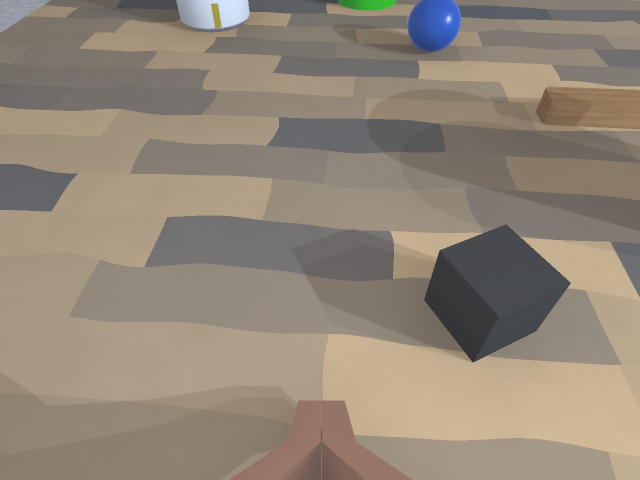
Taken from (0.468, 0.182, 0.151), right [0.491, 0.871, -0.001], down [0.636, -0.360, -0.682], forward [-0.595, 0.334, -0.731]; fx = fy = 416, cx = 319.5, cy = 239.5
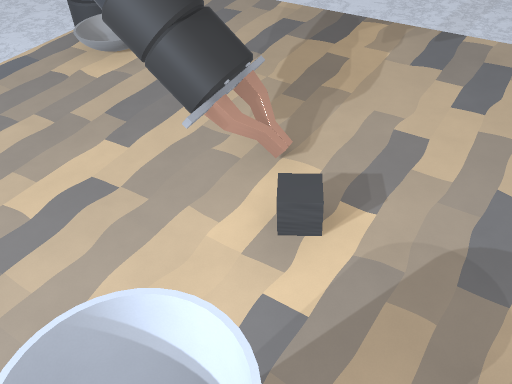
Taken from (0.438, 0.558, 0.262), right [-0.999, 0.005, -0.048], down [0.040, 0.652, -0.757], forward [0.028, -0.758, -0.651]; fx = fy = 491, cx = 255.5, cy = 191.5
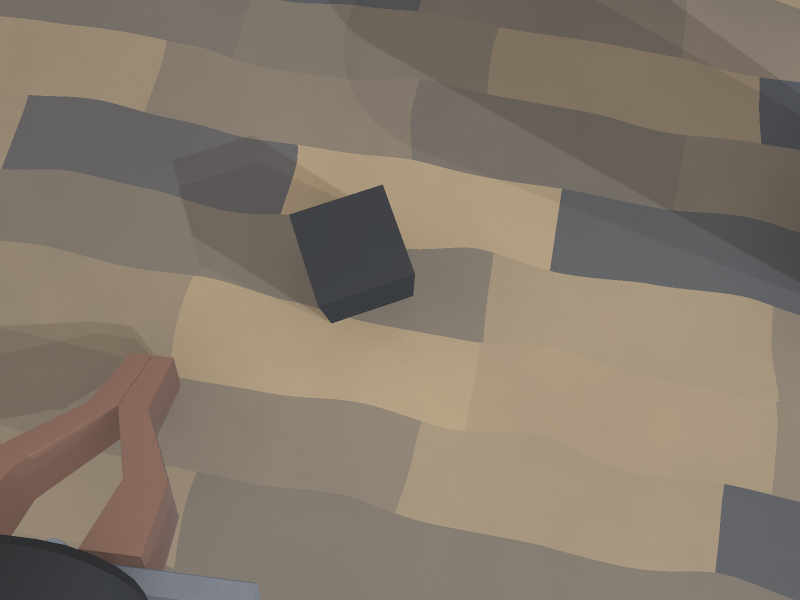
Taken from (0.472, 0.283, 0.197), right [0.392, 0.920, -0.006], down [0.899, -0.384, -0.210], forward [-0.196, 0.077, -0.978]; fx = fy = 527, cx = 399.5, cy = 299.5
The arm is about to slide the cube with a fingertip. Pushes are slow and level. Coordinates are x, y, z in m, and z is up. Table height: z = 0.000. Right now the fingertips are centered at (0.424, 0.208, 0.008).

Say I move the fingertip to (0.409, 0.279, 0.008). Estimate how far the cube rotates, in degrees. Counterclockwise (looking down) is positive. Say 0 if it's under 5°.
-12
